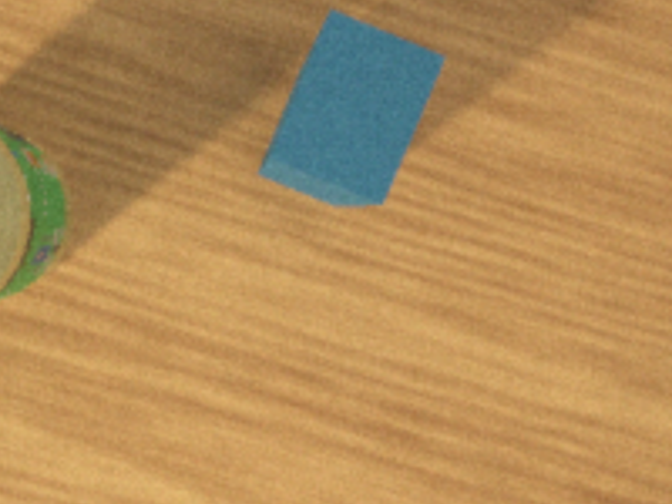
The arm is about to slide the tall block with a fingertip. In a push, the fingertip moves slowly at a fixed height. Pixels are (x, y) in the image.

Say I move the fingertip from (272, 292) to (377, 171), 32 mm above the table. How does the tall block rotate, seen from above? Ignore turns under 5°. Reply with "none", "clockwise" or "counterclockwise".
counterclockwise
